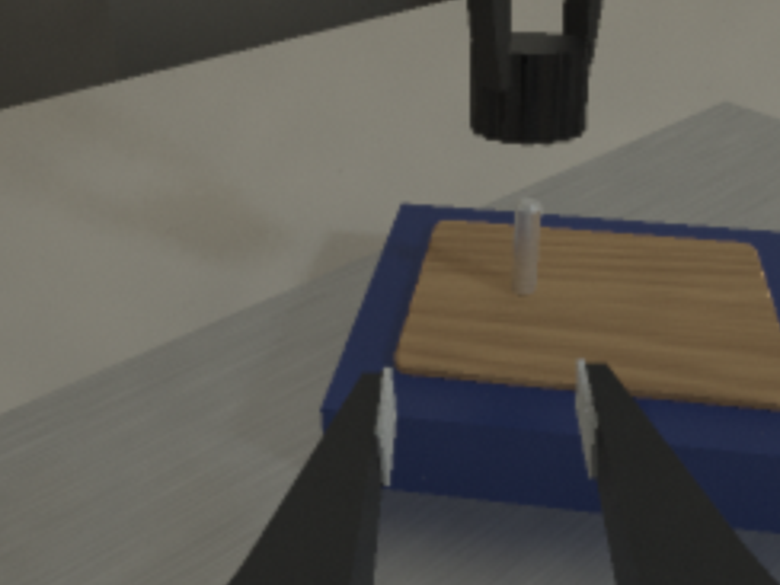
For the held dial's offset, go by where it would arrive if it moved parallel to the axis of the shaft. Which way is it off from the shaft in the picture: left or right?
Left

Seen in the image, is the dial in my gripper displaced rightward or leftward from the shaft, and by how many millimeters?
Leftward, 1.6 mm

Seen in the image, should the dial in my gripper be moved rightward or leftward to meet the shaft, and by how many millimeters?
Rightward, 1.6 mm

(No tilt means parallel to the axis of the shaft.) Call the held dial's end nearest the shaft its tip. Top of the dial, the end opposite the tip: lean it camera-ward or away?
Camera-ward

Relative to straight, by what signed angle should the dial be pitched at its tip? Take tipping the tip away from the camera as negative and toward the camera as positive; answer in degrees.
-7°
